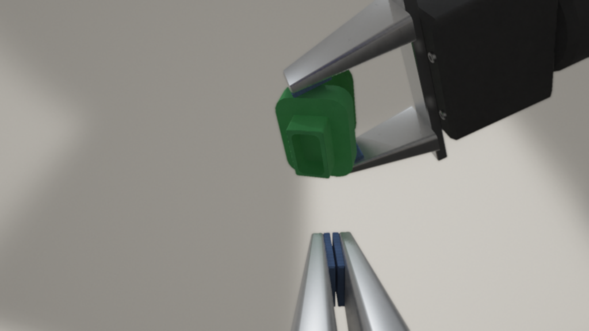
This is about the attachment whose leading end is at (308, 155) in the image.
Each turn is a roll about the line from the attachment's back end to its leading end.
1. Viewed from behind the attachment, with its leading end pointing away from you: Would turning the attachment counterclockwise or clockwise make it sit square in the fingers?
clockwise
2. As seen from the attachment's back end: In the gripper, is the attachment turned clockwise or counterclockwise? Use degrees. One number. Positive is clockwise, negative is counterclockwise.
-12
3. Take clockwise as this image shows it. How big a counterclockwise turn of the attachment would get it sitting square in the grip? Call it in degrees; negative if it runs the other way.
+12
